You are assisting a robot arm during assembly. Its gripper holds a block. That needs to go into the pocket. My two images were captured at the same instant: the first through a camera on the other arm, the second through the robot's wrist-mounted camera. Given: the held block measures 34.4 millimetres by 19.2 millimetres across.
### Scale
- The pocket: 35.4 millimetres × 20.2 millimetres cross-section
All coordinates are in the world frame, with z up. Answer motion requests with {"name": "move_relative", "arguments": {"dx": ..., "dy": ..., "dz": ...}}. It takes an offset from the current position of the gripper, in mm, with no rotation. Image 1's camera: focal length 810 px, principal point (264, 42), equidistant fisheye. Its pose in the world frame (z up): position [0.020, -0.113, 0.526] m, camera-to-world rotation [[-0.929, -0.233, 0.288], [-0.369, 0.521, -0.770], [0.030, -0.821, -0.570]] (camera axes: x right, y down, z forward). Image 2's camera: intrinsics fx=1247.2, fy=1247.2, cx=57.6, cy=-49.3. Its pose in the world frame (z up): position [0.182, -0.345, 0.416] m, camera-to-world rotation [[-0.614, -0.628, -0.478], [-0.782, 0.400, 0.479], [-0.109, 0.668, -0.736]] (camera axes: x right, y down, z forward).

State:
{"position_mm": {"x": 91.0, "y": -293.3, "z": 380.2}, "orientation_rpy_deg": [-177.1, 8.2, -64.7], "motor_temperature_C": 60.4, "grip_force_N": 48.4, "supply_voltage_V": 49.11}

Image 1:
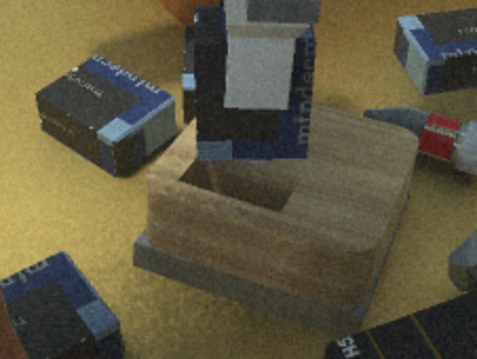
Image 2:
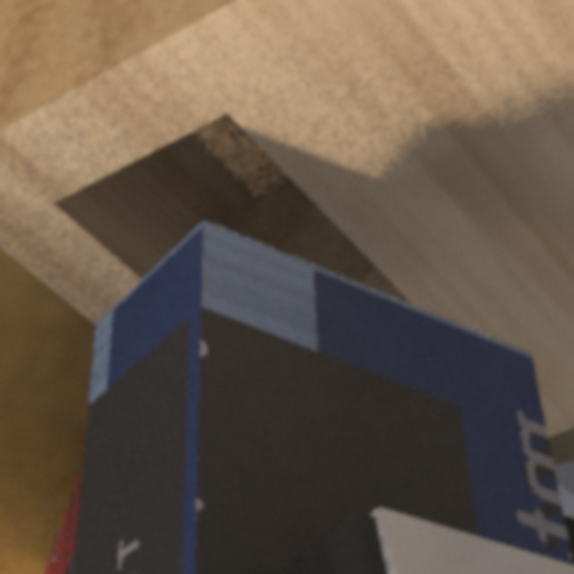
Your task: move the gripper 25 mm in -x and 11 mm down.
{"name": "move_relative", "arguments": {"dx": -25.0, "dy": 0.0, "dz": -11.0}}
